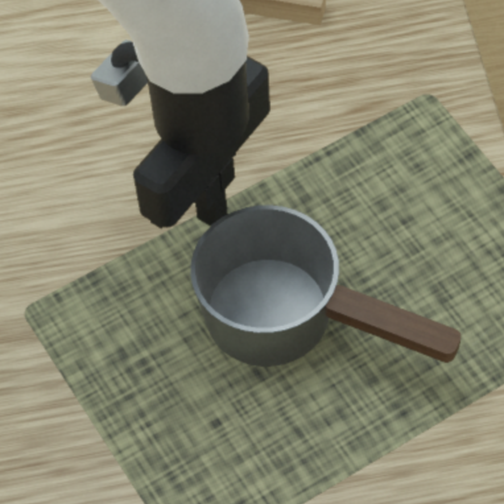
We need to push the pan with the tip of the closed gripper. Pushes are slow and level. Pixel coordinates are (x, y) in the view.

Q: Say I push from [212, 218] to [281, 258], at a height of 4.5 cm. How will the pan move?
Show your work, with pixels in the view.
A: In the view, it goes mostly right.
The center of mass is at [274, 296]. Projected to the push's height, it's at [273, 285].
The push's line passes above the center of mass.
Pushing right, above the center of mass, turns it clockwise.
Answer: It slides, and turns clockwise by about 20° (seen from above).
